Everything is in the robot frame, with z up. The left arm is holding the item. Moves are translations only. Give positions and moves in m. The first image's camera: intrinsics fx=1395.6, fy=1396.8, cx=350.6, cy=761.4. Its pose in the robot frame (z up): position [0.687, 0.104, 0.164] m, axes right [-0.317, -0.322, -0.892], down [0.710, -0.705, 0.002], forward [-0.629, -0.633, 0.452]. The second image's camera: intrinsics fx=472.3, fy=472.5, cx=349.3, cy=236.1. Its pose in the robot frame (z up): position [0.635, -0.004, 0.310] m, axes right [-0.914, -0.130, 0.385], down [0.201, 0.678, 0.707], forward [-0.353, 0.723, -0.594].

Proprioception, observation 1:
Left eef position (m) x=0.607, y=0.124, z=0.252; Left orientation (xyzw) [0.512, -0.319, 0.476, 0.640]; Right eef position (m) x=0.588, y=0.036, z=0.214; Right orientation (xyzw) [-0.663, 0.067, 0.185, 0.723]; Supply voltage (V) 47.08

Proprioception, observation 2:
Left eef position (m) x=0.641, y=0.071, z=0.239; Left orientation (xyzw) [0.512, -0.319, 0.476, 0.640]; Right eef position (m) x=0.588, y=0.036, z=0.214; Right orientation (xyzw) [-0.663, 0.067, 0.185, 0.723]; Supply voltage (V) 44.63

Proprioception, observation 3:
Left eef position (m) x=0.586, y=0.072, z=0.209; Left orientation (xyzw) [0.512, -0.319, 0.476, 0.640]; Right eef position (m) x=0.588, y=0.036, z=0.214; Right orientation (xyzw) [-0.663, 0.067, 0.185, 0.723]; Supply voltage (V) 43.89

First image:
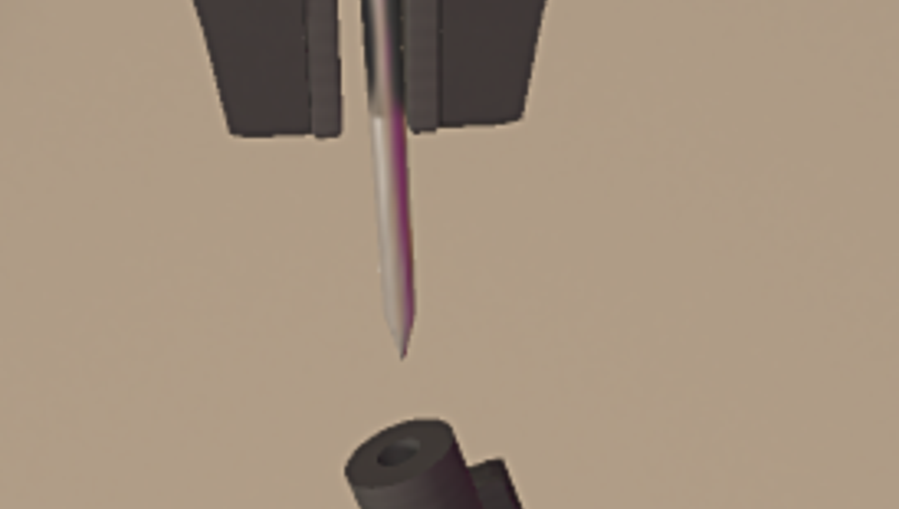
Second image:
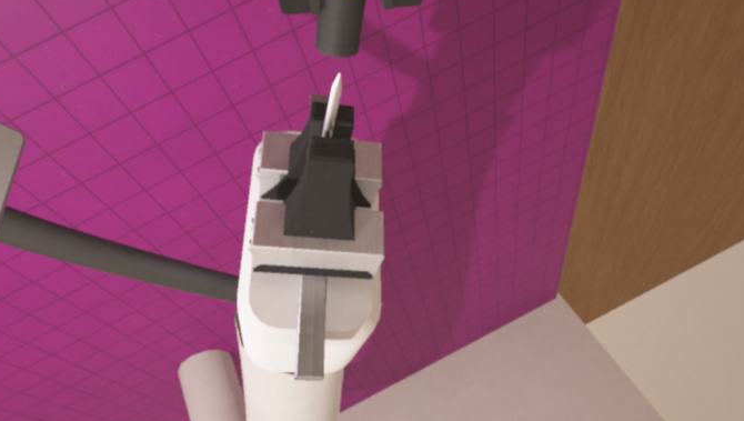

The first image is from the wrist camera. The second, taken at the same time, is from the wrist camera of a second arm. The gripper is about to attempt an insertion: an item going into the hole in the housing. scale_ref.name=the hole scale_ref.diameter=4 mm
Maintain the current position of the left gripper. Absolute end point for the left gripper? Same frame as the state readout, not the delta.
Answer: x=0.586, y=0.072, z=0.209

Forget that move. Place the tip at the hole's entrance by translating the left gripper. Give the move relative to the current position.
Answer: x=0.003, y=-0.007, z=0.002
